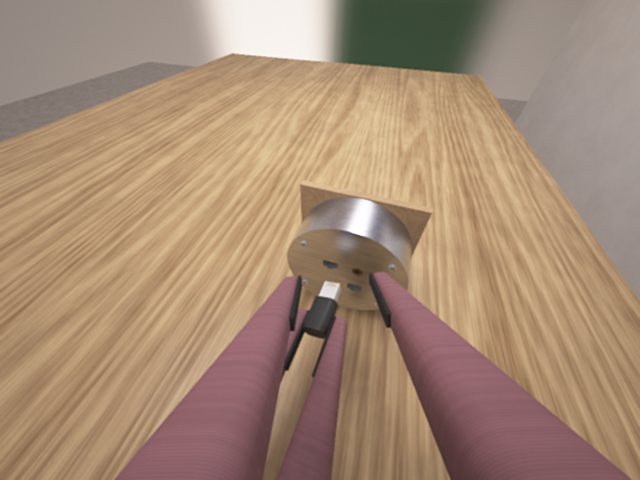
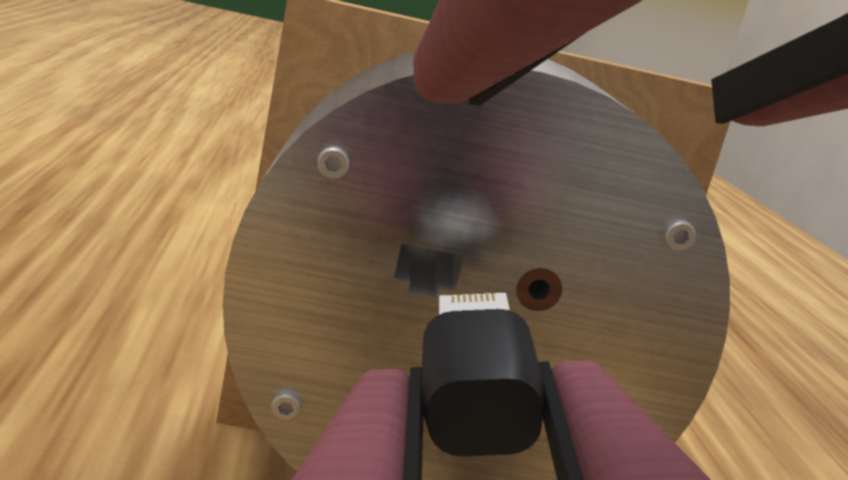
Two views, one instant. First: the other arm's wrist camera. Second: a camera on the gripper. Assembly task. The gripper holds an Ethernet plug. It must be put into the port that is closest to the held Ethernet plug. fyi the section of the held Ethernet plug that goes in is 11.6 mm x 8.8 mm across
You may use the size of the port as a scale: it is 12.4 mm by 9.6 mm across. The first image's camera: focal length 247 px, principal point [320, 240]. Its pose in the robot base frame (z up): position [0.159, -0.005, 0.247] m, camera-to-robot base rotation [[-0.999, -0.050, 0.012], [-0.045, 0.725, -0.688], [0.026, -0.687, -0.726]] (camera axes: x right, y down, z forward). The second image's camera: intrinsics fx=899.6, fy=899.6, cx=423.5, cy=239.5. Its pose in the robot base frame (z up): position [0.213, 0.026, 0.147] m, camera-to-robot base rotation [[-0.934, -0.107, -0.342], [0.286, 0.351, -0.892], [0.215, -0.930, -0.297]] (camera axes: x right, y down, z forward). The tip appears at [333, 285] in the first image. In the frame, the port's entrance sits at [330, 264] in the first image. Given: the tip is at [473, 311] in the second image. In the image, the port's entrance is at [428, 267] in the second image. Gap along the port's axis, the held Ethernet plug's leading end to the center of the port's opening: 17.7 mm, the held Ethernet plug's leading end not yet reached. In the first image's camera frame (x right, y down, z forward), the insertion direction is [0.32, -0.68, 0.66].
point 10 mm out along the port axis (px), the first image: [326, 274]
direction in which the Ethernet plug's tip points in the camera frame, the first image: [0.35, -0.66, 0.66]
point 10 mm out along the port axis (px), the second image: [429, 285]
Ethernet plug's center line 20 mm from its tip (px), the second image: [478, 358]
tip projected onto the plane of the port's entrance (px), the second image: [466, 276]
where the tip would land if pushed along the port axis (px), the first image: [339, 267]

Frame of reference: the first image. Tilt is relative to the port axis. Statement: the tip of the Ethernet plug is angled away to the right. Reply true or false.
true

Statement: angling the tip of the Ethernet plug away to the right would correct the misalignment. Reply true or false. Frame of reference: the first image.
false

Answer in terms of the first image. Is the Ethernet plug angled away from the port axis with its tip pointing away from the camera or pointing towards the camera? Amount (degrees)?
0°

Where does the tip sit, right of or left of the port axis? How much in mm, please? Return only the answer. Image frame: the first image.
8 mm right

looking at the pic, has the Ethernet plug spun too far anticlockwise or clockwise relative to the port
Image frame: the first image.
anticlockwise

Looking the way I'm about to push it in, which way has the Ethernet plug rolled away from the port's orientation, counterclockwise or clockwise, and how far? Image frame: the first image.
Counterclockwise, 15°.

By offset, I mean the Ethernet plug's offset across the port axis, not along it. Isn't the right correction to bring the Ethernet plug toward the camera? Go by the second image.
Yes

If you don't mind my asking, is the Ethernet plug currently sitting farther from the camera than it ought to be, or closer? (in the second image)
farther

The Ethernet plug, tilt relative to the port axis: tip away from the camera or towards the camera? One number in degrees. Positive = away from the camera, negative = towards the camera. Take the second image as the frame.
1

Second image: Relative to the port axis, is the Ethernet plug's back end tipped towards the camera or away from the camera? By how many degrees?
1° towards

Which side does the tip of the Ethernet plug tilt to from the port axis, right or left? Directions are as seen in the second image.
right

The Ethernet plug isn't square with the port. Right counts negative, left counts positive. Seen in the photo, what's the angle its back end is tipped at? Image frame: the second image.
2°
